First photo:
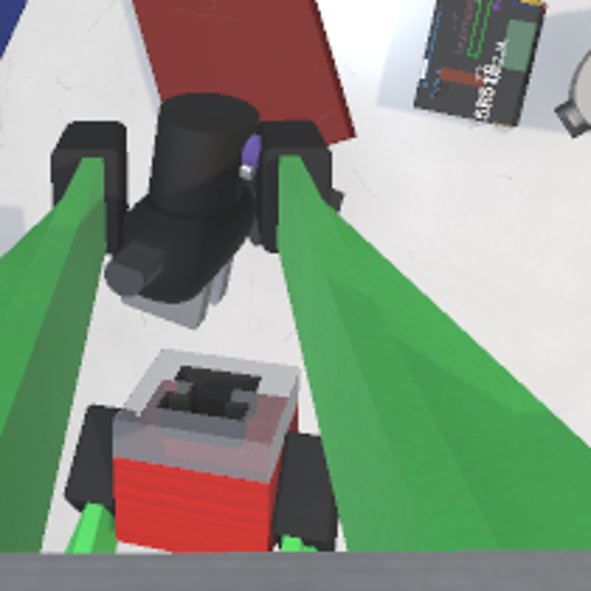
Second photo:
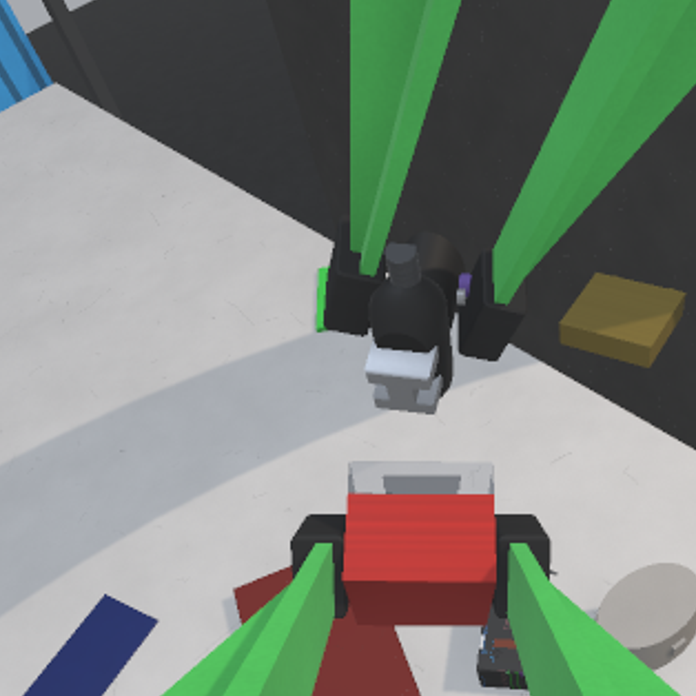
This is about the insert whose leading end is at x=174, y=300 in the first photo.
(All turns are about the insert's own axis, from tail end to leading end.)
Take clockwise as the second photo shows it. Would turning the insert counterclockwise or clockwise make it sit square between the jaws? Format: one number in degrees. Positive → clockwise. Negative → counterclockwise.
22.5
